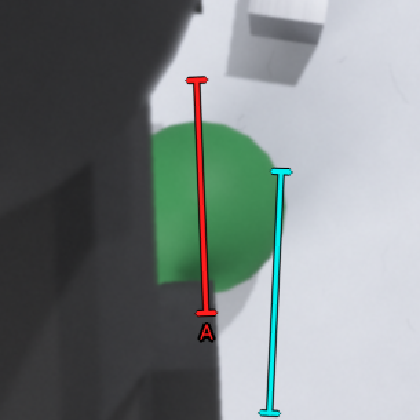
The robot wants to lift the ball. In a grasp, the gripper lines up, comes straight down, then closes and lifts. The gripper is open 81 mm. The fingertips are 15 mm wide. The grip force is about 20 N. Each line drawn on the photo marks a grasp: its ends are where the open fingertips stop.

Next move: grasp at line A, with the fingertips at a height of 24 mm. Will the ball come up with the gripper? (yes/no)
yes
